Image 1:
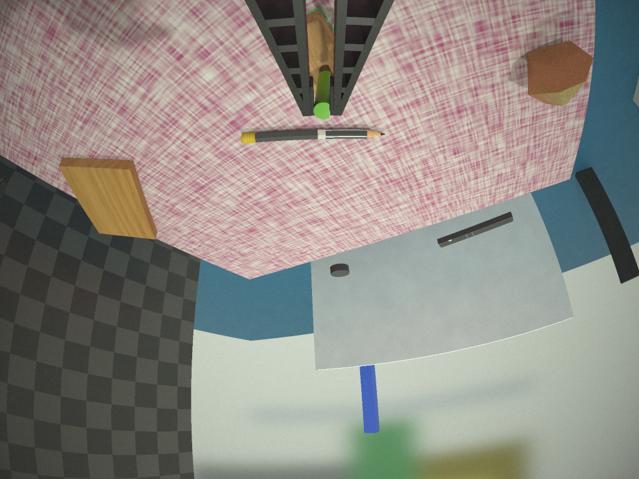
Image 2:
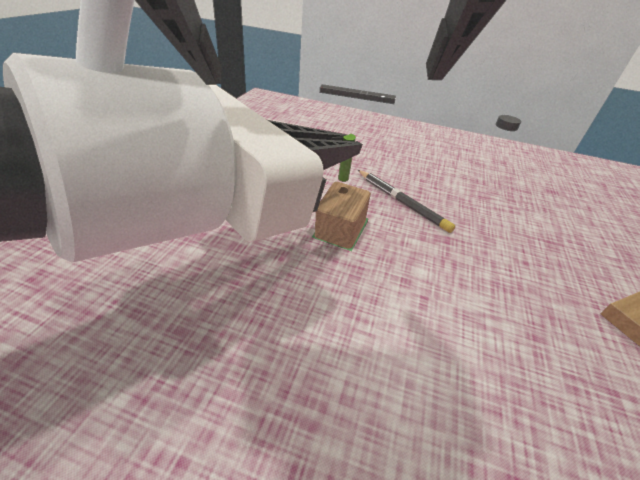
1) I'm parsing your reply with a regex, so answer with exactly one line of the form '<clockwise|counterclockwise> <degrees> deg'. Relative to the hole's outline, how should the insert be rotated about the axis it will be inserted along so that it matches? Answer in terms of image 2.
counterclockwise 26 deg
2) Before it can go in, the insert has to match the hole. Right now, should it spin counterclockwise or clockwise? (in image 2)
counterclockwise
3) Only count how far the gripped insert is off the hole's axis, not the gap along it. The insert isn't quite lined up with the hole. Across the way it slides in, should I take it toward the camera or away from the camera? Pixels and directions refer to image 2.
away
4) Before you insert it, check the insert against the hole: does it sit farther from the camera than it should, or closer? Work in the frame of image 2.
Closer
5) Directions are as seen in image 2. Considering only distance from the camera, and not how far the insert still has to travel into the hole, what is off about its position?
It is too close to the camera
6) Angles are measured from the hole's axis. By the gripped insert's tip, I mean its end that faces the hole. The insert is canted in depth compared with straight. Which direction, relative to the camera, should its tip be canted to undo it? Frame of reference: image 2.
Toward the camera
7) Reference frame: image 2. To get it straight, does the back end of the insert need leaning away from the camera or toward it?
Away from the camera
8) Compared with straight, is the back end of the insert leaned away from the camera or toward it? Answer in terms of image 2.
Toward the camera
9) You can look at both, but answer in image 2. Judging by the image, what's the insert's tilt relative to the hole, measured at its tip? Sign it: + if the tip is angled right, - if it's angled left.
-2°
